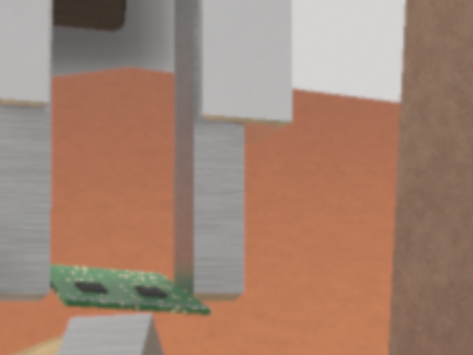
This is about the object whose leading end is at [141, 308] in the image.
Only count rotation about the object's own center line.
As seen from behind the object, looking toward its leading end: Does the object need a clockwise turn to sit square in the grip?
yes

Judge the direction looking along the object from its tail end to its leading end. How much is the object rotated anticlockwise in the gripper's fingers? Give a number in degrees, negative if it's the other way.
5

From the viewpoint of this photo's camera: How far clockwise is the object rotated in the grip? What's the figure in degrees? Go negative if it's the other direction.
5

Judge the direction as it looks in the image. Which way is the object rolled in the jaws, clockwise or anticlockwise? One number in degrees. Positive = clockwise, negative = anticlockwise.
5
